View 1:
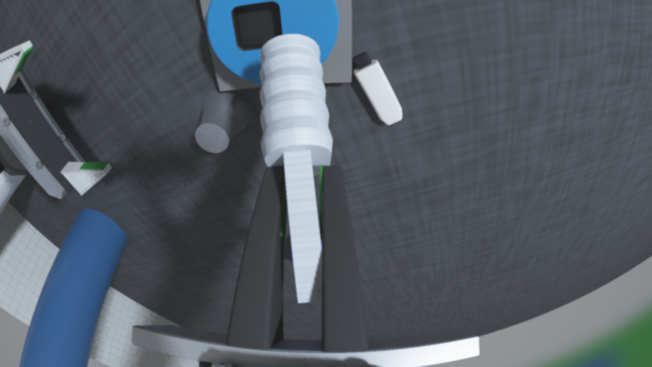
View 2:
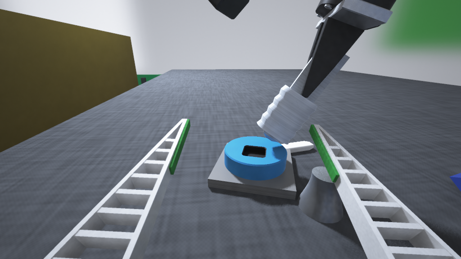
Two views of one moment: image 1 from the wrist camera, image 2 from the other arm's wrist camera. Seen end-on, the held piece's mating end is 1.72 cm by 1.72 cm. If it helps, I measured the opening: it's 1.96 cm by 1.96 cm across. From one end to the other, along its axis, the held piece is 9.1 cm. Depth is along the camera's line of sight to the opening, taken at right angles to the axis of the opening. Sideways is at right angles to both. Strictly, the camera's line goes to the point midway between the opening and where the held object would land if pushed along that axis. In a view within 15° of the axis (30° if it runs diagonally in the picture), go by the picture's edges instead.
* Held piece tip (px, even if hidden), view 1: (290, 54)
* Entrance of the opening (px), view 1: (257, 26)
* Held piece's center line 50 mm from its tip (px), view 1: (299, 169)
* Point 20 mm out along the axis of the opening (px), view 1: (245, 38)
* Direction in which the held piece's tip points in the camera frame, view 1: [-0.12, -0.96, 0.26]
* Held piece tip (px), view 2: (268, 137)
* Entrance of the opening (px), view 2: (254, 151)
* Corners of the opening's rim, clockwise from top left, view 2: (245, 145), (265, 147), (264, 157), (242, 155)
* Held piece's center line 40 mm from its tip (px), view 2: (295, 103)
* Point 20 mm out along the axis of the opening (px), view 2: (255, 130)
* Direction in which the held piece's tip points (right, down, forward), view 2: [-0.52, 0.79, 0.33]
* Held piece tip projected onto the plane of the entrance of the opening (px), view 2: (267, 145)
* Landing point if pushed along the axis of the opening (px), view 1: (292, 48)
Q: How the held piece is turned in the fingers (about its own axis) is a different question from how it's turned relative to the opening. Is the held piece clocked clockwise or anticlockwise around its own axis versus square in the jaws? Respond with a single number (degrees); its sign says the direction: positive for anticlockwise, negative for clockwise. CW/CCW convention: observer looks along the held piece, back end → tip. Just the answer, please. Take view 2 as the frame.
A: -2
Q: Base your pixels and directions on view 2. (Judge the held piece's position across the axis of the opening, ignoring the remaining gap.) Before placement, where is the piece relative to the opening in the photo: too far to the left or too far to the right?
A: It's too far to the right.
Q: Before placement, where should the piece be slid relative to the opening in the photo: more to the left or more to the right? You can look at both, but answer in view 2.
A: It should be slid more to the left.
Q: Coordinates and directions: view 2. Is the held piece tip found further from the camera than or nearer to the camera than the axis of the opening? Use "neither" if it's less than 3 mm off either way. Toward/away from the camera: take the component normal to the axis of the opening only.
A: Further
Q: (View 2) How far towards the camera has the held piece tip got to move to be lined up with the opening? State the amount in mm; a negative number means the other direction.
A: 13.7
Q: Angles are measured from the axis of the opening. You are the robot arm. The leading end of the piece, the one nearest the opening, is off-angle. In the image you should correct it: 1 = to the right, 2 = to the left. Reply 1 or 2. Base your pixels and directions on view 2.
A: 1
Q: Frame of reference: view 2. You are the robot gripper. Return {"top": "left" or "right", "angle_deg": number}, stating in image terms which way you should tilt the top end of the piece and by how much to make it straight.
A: {"top": "left", "angle_deg": 31}
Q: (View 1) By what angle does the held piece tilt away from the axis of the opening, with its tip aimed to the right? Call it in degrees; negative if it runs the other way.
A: -23
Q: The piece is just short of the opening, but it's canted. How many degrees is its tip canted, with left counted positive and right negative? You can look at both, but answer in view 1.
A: +23°
